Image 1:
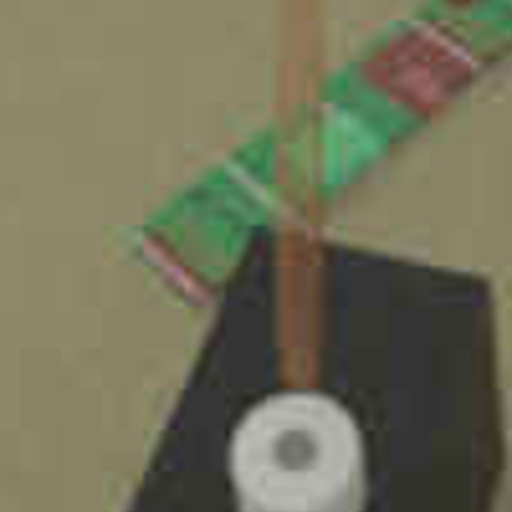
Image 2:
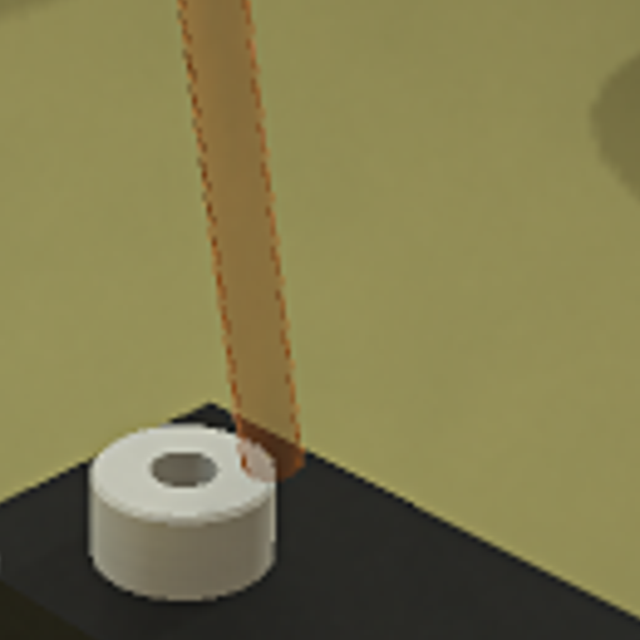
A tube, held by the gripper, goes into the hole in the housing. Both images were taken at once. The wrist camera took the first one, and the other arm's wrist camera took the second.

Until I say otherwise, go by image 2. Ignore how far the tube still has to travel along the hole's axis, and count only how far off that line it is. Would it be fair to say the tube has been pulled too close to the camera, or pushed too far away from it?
pulled
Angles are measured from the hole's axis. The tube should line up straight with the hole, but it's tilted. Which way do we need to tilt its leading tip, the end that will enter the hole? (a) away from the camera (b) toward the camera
b
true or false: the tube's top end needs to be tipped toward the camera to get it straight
false
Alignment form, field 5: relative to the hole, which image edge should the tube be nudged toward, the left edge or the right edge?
Left edge
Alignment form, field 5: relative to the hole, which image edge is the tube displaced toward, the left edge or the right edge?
Right edge
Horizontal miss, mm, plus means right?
6.2 mm
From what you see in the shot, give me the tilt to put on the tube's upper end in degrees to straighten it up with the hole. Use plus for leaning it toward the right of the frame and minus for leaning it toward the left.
8°
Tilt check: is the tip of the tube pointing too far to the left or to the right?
right
